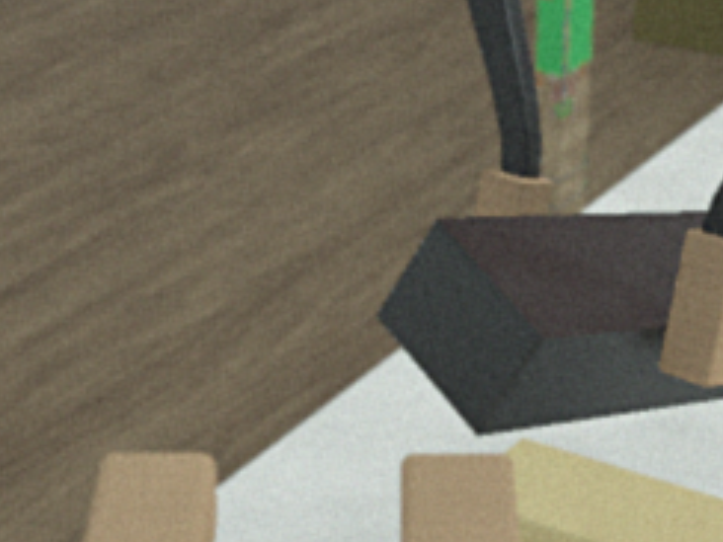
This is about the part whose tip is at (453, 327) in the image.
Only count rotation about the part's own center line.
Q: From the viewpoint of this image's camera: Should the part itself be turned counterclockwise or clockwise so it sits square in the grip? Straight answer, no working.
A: Counterclockwise

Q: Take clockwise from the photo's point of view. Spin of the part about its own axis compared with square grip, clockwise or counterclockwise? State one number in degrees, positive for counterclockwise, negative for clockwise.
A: -27

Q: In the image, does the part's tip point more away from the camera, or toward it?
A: Toward
